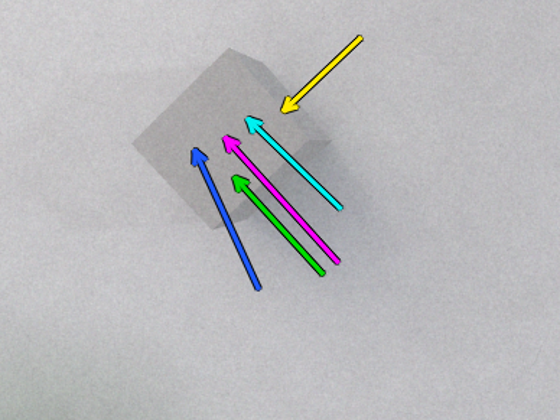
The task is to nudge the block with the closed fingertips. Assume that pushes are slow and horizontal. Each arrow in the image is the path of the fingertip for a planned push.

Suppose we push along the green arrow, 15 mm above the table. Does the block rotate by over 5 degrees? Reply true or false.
true
